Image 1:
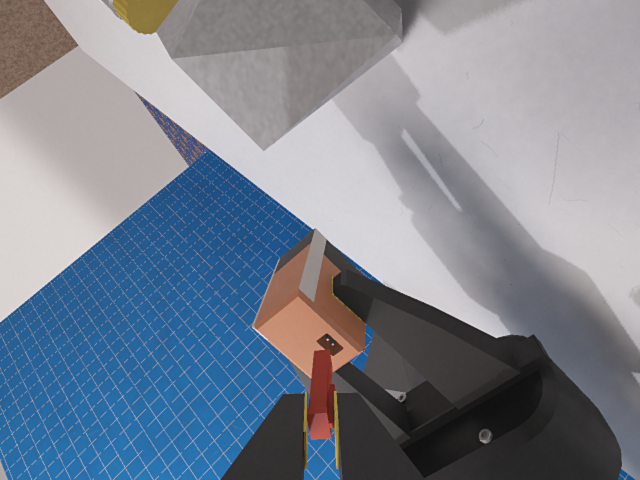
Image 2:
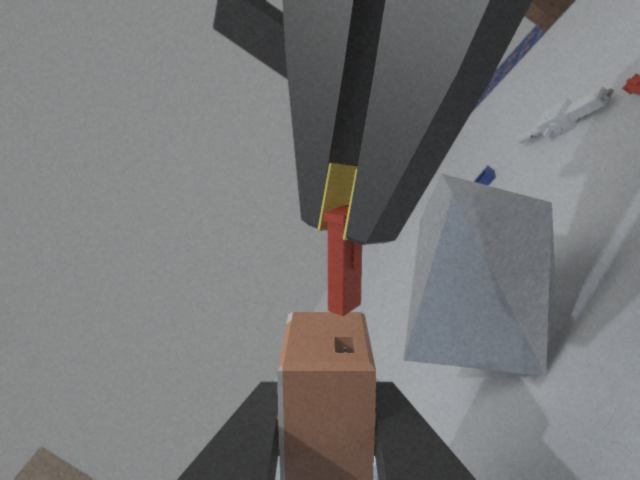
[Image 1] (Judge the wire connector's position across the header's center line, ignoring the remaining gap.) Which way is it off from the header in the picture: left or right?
Left
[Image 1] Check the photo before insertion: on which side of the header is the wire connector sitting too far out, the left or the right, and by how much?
The left, 1.5 mm
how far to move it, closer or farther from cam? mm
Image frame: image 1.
farther, 1.1 mm
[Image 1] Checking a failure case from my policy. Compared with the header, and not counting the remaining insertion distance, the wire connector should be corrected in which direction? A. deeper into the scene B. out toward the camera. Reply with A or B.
A
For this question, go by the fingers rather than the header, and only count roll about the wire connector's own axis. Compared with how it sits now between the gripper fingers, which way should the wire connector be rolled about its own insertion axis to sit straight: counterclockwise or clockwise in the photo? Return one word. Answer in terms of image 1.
clockwise
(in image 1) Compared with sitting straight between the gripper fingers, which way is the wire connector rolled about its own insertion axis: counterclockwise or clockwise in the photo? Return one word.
counterclockwise
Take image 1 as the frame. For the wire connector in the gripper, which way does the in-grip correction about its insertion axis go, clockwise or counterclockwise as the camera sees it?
clockwise
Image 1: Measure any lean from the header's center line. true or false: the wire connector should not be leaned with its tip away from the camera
false
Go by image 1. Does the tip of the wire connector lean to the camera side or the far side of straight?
It leans to the camera side, by 3°.
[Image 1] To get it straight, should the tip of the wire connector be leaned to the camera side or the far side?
Lean it 3° to the far side.
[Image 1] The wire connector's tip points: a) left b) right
a
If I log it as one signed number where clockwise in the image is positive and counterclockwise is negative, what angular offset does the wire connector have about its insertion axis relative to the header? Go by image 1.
37°
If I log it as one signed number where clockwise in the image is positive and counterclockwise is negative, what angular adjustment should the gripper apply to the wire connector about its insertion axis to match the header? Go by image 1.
-37°
